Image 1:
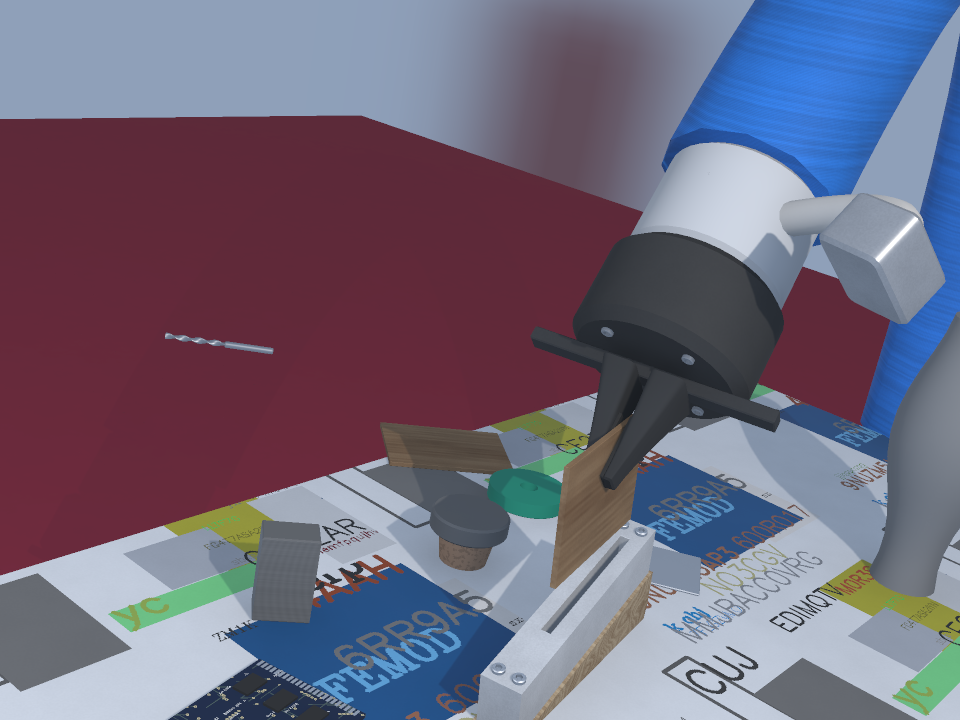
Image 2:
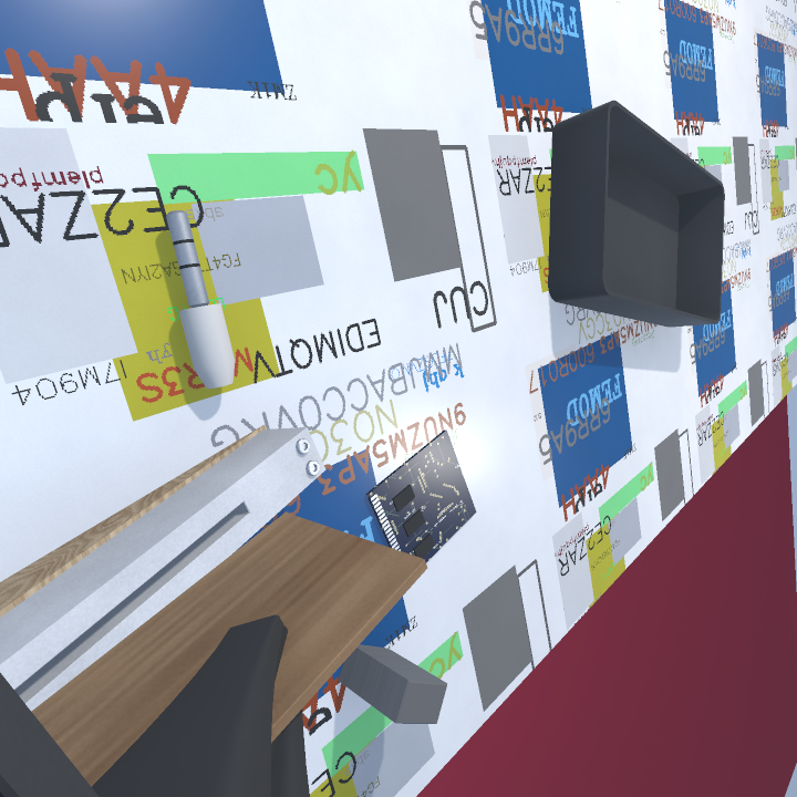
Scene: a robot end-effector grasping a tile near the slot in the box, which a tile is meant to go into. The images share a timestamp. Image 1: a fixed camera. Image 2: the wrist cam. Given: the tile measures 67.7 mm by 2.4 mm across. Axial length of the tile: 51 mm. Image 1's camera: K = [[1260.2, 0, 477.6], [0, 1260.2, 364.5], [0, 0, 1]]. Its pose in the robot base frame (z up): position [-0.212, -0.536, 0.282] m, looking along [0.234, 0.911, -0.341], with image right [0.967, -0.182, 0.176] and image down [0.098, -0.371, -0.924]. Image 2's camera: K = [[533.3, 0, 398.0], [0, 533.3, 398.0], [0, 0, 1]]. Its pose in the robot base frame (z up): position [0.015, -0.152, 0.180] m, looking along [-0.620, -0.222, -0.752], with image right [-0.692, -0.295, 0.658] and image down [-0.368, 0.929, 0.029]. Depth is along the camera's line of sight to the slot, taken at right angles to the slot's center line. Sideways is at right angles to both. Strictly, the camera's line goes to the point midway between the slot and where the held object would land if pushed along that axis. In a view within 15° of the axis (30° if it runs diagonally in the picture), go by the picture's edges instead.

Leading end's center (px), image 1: [592, 551]
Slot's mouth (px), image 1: [587, 581]
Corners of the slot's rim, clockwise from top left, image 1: [620, 535], [629, 538], [550, 633], [541, 628]
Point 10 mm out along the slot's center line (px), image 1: [590, 562]
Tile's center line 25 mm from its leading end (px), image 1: [599, 495]
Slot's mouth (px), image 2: [148, 590]
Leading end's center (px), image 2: [178, 601]
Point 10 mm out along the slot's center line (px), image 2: [169, 596]
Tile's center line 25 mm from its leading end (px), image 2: [232, 639]
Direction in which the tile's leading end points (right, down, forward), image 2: [-0.73, -0.05, 0.68]
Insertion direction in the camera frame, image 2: [-0.79, 0.07, 0.61]
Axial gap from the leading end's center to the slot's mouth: 0.0151 m
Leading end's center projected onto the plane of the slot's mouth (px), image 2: [146, 591]
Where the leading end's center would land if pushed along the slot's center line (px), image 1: [588, 580]
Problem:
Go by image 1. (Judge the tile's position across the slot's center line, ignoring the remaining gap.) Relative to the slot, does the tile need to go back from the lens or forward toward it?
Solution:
Forward toward the lens, 0.6 mm.
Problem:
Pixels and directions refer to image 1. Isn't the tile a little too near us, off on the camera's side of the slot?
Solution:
No
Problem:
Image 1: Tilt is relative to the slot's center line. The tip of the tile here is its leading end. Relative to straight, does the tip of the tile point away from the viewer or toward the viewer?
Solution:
toward
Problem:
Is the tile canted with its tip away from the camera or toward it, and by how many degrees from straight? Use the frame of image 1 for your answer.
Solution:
Tip toward the camera, 9°
